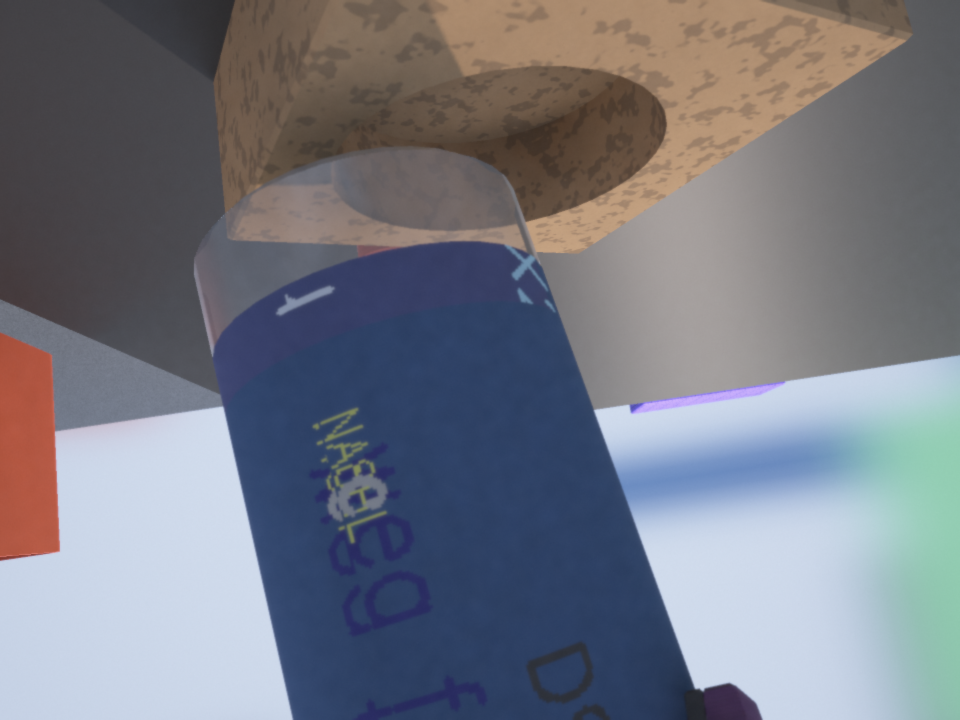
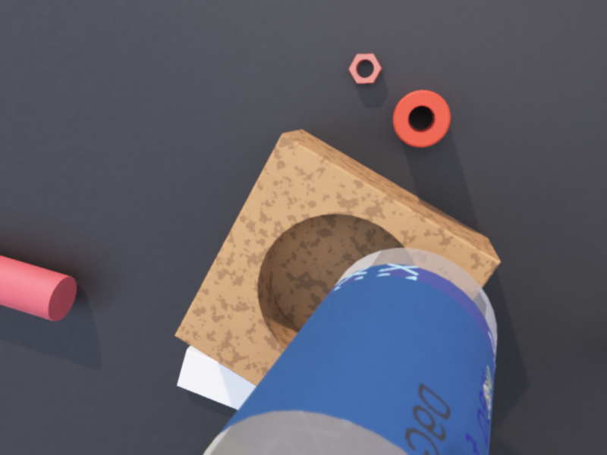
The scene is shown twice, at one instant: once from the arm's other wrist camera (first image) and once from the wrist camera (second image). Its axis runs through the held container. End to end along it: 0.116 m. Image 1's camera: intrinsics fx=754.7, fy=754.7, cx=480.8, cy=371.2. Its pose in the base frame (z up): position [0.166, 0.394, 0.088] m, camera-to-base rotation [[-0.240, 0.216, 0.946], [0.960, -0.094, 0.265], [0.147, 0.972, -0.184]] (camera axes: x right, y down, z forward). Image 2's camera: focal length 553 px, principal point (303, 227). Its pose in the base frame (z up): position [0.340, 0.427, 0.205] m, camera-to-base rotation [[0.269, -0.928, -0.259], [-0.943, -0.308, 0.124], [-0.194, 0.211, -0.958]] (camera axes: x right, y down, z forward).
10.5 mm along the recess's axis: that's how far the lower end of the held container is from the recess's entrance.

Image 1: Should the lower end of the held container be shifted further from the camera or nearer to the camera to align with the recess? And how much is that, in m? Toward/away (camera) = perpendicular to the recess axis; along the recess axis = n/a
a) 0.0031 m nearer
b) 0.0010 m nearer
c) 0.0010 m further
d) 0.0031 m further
d

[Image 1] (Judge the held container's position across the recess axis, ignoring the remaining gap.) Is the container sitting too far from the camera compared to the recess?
No

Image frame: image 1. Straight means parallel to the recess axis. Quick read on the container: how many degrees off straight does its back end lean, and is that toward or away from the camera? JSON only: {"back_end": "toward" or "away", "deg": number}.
{"back_end": "toward", "deg": 5}

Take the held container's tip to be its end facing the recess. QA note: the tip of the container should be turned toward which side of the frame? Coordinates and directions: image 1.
Right

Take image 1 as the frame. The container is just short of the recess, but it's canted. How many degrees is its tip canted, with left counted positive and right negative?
+9°

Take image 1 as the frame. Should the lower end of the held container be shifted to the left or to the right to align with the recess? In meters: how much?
0.0239 m right

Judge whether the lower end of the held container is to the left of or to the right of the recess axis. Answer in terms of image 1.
left
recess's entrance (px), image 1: (499, 165)
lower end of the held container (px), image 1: (359, 238)
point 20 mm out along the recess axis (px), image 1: (517, 280)
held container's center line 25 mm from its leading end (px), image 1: (402, 384)
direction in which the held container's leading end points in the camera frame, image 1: [-0.30, -0.92, 0.27]
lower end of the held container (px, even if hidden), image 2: (409, 323)
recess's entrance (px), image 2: (337, 295)
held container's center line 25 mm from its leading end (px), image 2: (393, 365)
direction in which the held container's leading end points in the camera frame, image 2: [0.35, -0.29, 0.89]
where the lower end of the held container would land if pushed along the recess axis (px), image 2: (410, 311)
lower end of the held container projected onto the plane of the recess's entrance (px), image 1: (351, 176)

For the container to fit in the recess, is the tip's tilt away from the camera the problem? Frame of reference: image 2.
No
